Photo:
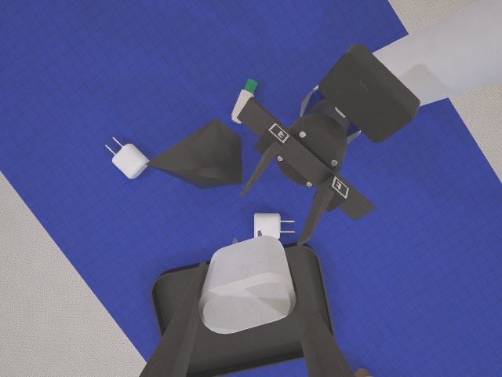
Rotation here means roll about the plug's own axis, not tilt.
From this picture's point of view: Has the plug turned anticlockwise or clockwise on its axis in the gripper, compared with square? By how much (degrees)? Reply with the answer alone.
Anticlockwise, 19 degrees
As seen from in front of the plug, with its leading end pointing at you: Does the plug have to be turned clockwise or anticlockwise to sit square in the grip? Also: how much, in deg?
Anticlockwise, 19 degrees
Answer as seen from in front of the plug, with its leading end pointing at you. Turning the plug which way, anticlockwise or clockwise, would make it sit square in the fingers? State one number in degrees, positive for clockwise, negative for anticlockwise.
-19
